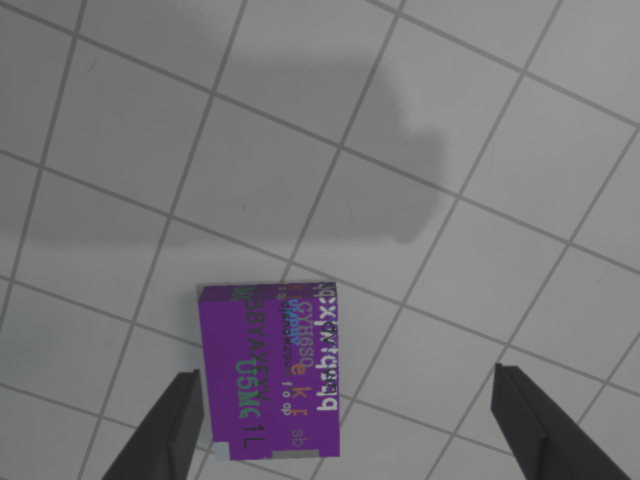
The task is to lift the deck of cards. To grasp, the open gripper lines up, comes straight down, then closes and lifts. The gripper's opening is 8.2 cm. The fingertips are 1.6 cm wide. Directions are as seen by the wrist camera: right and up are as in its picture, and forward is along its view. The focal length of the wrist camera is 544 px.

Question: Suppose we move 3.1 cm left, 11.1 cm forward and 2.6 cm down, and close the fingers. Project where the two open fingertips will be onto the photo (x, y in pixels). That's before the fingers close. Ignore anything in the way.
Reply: [189, 380] and [357, 377]

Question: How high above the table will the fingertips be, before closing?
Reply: 0.9 cm

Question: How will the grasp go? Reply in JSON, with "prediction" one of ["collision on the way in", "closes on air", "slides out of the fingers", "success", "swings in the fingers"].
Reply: {"prediction": "success"}

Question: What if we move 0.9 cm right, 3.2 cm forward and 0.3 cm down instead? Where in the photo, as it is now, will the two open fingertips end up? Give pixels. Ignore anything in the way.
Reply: [249, 374] and [489, 369]

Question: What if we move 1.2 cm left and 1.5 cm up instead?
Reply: [159, 339] and [449, 333]
